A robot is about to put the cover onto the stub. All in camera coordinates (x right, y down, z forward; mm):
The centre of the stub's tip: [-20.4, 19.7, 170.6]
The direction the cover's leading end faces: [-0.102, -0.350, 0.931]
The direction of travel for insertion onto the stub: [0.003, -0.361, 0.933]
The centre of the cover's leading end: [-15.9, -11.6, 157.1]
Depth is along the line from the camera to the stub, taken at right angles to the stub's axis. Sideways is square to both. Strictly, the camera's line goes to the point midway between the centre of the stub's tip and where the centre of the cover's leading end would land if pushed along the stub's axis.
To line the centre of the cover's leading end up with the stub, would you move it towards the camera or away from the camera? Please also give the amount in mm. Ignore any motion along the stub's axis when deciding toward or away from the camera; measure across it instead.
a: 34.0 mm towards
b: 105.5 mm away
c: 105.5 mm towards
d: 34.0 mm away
d
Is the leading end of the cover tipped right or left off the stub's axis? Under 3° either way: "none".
left
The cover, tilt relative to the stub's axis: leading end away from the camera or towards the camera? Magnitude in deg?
away, 2°
